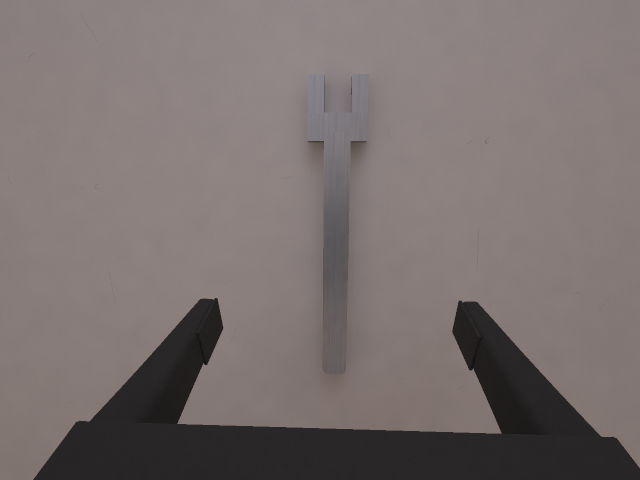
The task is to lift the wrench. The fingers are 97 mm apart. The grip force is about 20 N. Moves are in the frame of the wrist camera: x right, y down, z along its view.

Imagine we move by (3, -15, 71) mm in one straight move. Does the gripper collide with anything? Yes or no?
Yes

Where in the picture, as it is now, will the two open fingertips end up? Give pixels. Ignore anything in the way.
(259, 264) and (413, 265)

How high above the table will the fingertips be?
-8 mm

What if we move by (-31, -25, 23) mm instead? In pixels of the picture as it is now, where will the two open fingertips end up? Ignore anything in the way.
(172, 252) and (370, 253)

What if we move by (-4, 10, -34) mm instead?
(176, 368) and (490, 374)

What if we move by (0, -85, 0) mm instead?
(220, 110) and (455, 106)
